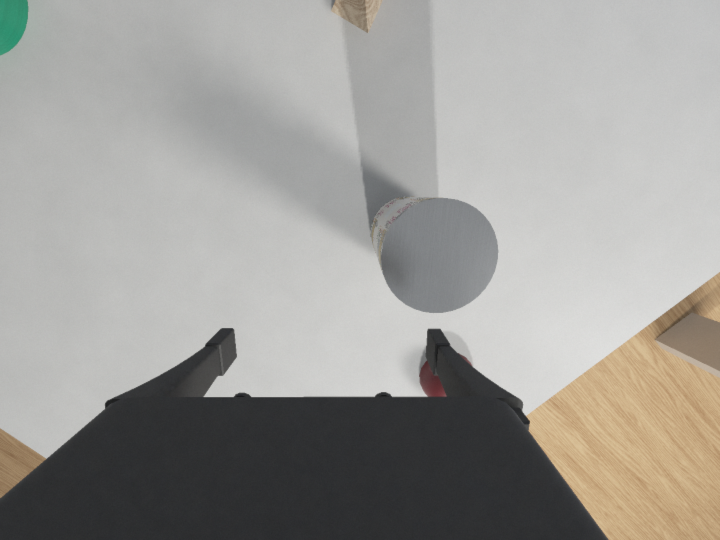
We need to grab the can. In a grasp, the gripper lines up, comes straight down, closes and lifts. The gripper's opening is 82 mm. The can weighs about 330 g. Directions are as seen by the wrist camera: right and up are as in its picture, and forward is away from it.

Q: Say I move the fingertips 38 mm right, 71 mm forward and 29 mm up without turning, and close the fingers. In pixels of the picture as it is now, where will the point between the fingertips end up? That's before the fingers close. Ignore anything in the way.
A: (399, 273)

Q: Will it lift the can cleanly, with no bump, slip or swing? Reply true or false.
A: false

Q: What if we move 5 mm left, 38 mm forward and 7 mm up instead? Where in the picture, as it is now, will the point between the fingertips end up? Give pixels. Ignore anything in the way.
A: (328, 314)

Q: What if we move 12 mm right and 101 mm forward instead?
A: (360, 311)

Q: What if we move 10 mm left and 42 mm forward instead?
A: (321, 325)

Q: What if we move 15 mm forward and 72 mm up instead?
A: (334, 185)
